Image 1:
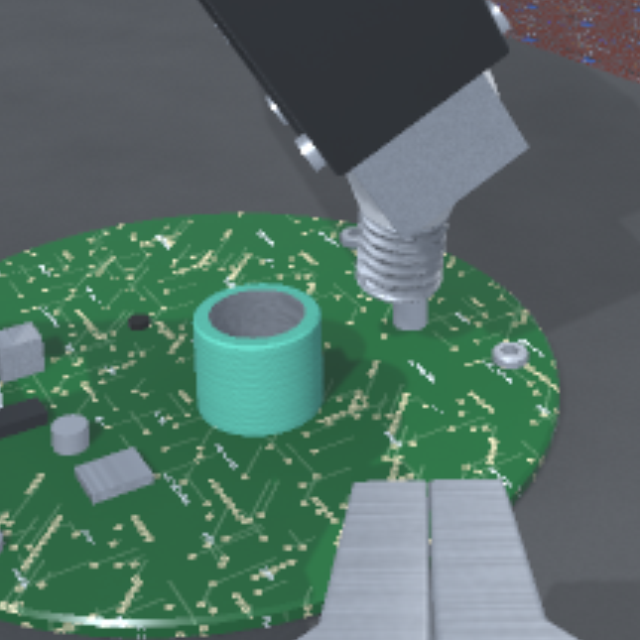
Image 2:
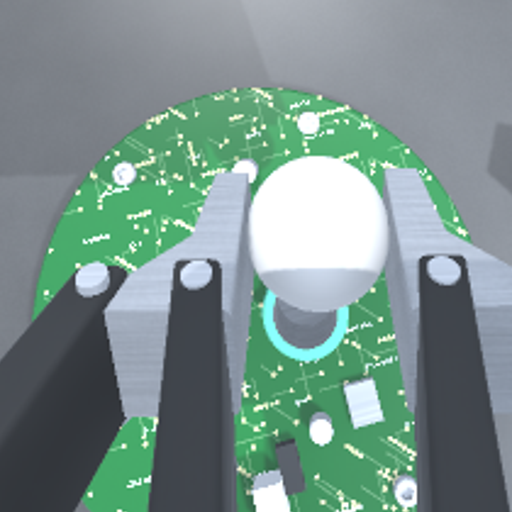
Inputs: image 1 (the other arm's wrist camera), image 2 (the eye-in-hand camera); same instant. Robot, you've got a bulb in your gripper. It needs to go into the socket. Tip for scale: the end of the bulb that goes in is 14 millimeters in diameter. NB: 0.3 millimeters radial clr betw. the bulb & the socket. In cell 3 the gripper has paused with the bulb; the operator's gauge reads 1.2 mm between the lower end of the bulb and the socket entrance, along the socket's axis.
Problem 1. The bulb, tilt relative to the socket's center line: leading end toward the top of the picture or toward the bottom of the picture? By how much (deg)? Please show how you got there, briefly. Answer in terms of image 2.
Leading end at (296, 206)
30 mm back along its center line: (317, 230)
If it were straight, that would be at (291, 235)
The difference has a component of 4.6 px toward the top of the picture
At about 5.87 px/mm, that's 4.6 / 5.87 = 0.8 mm
Its rear end leans asin(0.8 / 30) = 2° that way, so its leading end points toward the bottom of the picture
So: down, 2°

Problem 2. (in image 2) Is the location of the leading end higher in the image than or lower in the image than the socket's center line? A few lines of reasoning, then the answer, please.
Leading end at (296, 206), socket at (305, 313)
Gap along the axis ≈ 1.2 mm
Pushed straight in, it lands at (296, 205)
Its miss has a component of 108.3 px toward the top of the picture
Scale that way ≈ 4.7 px/mm
Offset = 108.3 / 4.7 = 23.0 mm
So: higher

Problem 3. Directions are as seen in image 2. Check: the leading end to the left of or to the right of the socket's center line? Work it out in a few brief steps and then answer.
Leading end at (296, 206), socket at (305, 313)
Gap along the axis ≈ 1.2 mm
Pushed straight in, it lands at (296, 205)
Its miss has a component of 8.6 px to the left
Scale that way ≈ 4.36 px/mm
Offset = 8.6 / 4.36 = 2.0 mm
So: left

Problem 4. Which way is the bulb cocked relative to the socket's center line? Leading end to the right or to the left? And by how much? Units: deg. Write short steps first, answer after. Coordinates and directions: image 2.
Leading end at (296, 206)
30 mm back along its center line: (317, 230)
If it were straight, that would be at (291, 235)
The difference has a component of 26.5 px to the right
At about 5.5 px/mm, that's 26.5 / 5.5 = 4.8 mm
Its rear end leans asin(4.8 / 30) = 9° that way, so its leading end points to the left
So: left, 9°
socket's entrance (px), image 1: (257, 313)
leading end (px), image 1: (398, 278)
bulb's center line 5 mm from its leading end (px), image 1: (400, 252)
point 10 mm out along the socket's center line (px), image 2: (304, 330)
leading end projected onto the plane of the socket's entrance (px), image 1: (398, 285)
